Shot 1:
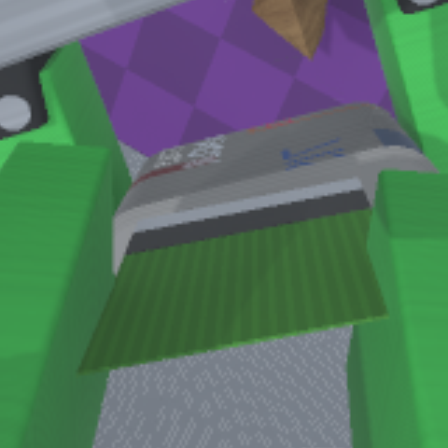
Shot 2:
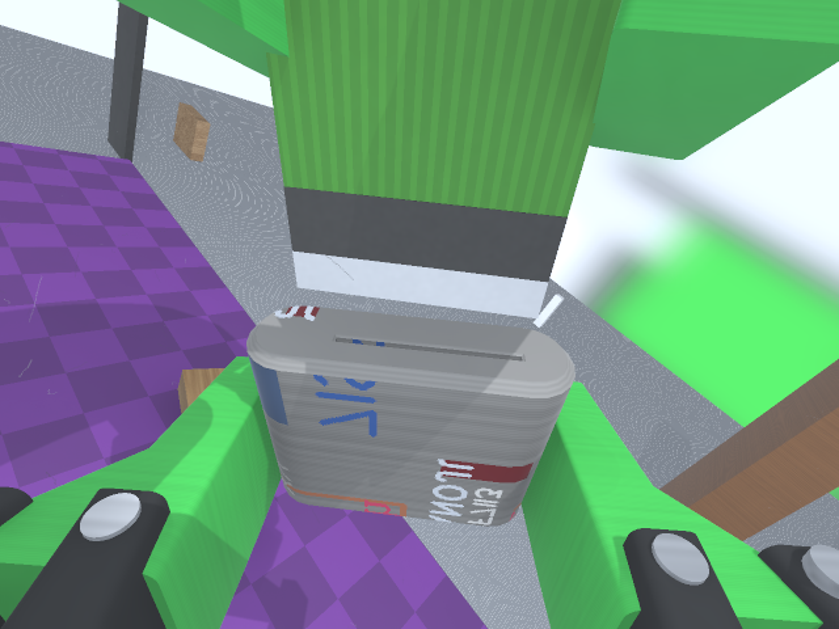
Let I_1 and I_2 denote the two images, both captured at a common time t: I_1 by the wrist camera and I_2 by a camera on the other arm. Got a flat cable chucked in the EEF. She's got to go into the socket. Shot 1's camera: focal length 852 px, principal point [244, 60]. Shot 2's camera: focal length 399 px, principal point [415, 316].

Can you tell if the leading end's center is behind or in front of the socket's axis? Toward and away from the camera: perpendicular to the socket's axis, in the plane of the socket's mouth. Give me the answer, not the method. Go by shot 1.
in front
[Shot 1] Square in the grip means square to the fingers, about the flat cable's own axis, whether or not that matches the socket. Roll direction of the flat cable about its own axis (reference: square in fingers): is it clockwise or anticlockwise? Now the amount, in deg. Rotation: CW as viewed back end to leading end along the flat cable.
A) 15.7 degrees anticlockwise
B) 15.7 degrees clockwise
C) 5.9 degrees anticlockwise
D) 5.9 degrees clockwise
A
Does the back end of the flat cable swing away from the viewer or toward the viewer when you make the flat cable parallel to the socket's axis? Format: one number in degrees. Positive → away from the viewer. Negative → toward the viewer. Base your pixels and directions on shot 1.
-1.4
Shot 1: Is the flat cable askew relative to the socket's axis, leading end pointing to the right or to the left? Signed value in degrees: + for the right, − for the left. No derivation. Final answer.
-0.4
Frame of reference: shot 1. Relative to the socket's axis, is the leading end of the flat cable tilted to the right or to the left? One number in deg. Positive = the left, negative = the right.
0.4
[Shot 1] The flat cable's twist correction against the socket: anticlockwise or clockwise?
The twist correction is anticlockwise.
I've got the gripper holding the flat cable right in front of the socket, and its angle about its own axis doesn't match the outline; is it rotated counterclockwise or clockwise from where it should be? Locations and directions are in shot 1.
It's rotated 2.9° clockwise from where it should be.
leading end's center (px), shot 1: [248, 200]
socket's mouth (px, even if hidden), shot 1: [248, 228]
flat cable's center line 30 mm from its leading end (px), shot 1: [244, 330]
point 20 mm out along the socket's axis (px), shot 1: [246, 293]
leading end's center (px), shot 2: [414, 301]
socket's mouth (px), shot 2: [428, 347]
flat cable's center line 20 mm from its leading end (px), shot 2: [432, 55]
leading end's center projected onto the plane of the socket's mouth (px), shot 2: [409, 383]
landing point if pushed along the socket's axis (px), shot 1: [249, 173]
